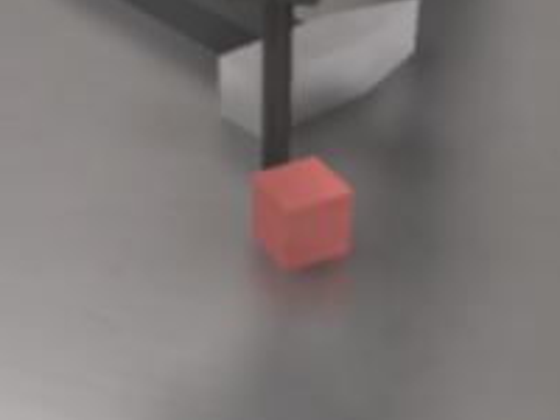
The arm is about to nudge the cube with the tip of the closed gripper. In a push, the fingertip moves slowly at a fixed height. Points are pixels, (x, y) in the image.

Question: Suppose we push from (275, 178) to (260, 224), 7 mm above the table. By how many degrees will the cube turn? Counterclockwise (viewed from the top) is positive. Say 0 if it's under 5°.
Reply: 39
